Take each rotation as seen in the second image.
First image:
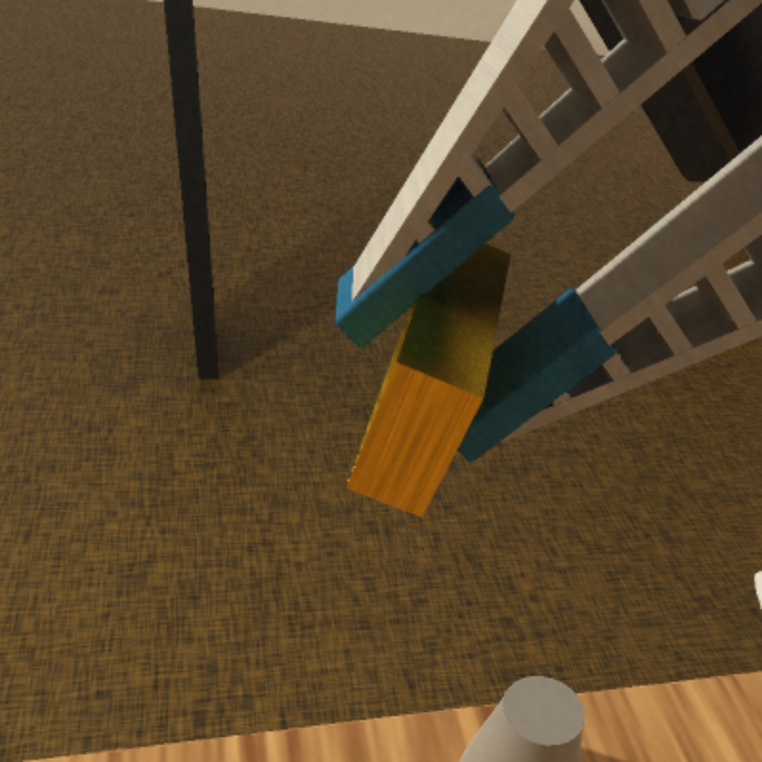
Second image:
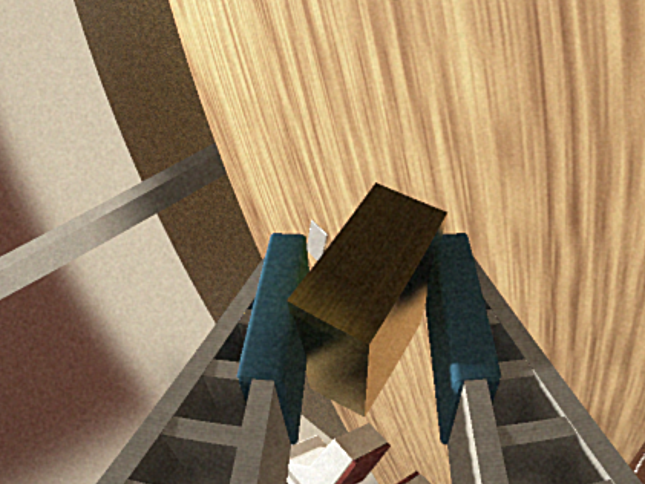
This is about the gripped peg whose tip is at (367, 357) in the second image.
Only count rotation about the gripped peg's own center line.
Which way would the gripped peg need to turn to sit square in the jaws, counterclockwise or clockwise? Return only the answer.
Counterclockwise

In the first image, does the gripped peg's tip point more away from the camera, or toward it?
Toward

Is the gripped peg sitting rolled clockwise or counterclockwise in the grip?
Clockwise
